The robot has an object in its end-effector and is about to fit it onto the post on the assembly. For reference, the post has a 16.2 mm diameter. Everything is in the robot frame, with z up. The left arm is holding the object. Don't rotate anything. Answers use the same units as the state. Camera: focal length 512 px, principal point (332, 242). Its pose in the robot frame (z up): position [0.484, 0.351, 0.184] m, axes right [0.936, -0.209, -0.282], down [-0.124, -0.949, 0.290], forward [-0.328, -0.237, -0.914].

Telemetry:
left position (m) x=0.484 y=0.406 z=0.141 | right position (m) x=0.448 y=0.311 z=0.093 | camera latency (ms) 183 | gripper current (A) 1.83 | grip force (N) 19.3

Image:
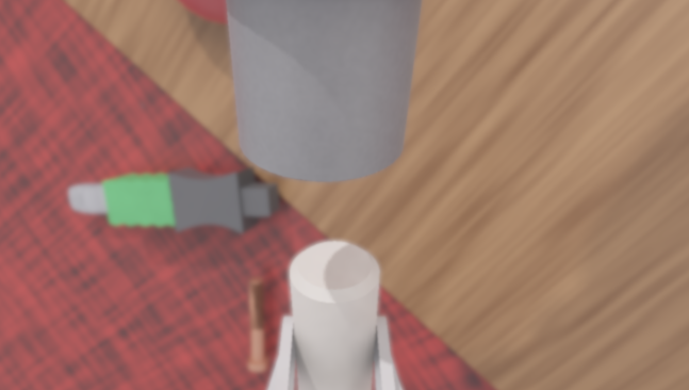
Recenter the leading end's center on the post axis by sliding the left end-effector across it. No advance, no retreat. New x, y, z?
x=0.484 y=0.409 z=0.133
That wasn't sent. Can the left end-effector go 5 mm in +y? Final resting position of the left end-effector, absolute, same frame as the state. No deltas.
x=0.484 y=0.411 z=0.141
